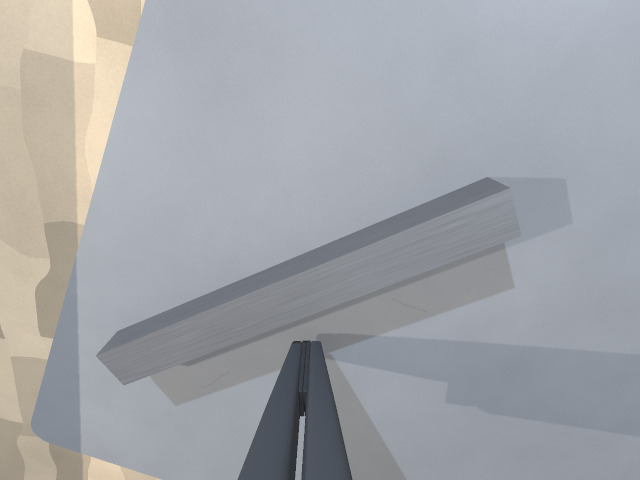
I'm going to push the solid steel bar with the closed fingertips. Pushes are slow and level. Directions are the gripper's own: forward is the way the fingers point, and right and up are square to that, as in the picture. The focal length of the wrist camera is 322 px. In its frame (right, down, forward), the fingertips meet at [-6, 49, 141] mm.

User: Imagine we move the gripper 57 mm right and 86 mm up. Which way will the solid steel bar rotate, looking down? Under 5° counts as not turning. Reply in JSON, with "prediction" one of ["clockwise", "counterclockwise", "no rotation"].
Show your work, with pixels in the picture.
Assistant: The push goes from [307, 351] to [471, 145].
In the picture, it goes mostly up.
The center of mass is at [289, 290].
The push's line passes right of the center of mass.
Pushing up, right of the center of mass, turns it counterclockwise.
Answer: {"prediction": "counterclockwise"}

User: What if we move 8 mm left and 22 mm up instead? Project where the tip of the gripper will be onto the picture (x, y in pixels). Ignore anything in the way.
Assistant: [285, 309]
